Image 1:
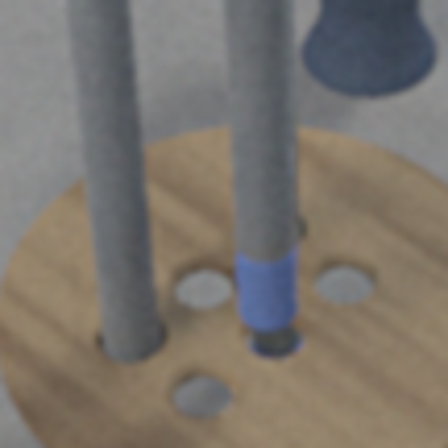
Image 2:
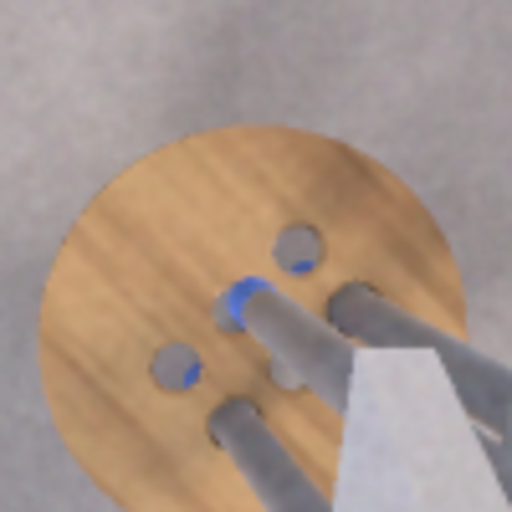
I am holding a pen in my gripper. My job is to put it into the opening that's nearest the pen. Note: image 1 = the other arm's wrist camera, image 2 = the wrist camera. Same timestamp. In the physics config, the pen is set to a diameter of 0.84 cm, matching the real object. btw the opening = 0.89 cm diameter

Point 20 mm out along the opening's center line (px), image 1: (271, 238)
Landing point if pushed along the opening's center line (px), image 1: (269, 348)
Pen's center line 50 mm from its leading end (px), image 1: (258, 52)
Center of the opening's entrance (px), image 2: (238, 310)
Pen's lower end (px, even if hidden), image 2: (250, 300)
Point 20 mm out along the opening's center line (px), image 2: (259, 329)
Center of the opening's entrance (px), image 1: (274, 332)
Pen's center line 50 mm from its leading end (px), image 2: (316, 353)
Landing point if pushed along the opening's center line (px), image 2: (242, 293)
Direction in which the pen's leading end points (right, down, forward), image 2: [-0.02, -0.15, 0.99]
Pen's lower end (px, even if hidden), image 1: (268, 312)

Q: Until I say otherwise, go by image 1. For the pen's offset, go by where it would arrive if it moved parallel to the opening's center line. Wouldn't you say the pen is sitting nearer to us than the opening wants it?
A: Yes
